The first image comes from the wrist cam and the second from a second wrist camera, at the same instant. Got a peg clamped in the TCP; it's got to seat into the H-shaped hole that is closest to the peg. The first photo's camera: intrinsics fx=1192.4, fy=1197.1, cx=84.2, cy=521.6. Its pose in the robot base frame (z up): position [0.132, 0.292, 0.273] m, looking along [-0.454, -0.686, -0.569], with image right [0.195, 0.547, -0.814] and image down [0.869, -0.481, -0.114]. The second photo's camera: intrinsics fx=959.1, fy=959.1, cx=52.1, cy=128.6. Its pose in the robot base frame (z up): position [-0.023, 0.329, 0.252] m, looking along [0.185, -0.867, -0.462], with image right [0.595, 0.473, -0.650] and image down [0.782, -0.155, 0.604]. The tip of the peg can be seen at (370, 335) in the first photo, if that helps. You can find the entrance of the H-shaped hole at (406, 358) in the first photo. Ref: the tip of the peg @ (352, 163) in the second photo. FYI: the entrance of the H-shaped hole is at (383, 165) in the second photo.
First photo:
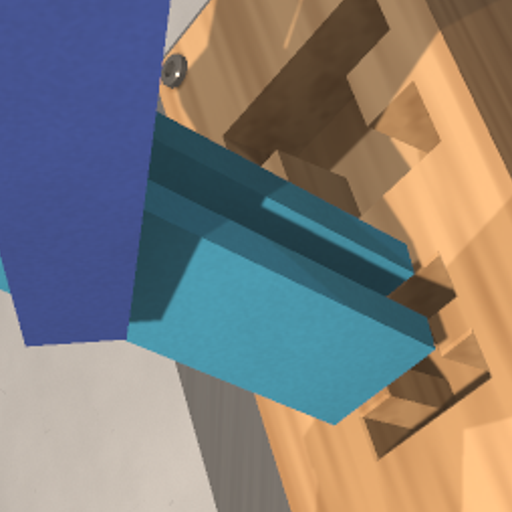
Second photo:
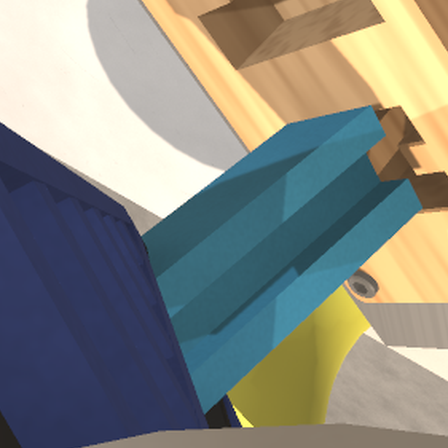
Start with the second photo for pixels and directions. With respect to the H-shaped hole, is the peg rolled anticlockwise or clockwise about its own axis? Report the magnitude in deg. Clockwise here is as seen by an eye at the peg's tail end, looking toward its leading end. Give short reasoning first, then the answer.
Across its leading end, its midline runs from (327, 114) to (377, 212)
Matched to the H-shaped hole, that would run from (326, 114) to (377, 212)
So it's rolled about 1° clockwise
So: clockwise, 1 degree
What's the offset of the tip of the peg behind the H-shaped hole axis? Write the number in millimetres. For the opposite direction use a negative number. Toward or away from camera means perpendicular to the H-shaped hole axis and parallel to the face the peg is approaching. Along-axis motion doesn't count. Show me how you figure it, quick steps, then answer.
The second photo: leading end at (352, 163), H-shaped hole at (383, 165)
The first photo: leading end at (370, 335), H-shaped hole at (406, 358)
Let g be the gap along the axis, d the offset away from the second photo's camera, and s the offset to the right in the second photo
s ≈ -4.1 mm
In the second photo it looks 2.8 mm out along the axis: 0.78 g + 0.63 d + 0.01 s = 2.8
In the first photo it looks -1.5 mm across the axis (down is positive): 0.98 d + 0.22 s = -1.5
Solving: g = 4.1 mm, d = -0.6 mm
So: -0.6
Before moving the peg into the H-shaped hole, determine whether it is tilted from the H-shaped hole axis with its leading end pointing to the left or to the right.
right
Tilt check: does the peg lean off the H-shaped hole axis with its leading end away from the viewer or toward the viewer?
away
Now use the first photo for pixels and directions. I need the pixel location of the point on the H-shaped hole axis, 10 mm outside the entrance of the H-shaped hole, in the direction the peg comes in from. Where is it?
(357, 343)
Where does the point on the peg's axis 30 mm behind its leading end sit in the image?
(203, 257)
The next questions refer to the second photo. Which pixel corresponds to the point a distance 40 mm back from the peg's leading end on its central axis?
(195, 296)
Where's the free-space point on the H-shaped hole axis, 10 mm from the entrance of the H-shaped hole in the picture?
(353, 203)
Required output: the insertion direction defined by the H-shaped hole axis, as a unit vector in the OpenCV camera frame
[0.65, -0.60, 0.46]
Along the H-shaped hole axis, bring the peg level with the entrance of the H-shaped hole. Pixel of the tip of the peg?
(364, 148)
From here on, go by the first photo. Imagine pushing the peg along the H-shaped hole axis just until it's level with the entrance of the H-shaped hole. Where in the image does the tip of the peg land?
(389, 341)
